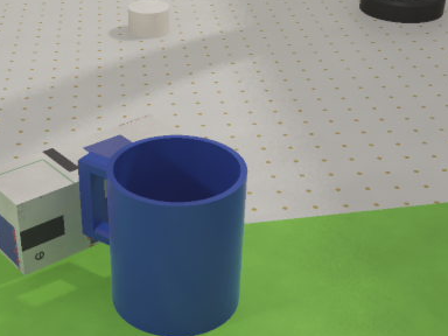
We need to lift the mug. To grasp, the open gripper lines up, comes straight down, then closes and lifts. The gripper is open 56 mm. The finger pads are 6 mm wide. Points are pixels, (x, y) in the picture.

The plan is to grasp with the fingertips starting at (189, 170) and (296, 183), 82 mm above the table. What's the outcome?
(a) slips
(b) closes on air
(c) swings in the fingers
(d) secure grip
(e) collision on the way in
d
